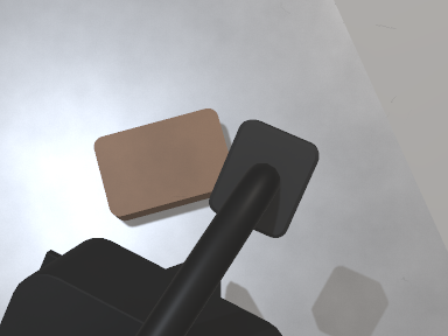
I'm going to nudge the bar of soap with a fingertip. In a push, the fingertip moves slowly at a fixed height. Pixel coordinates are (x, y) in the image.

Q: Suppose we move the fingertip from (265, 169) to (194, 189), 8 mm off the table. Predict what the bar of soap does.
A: It slides, and turns clockwise by about 25° (seen from above).
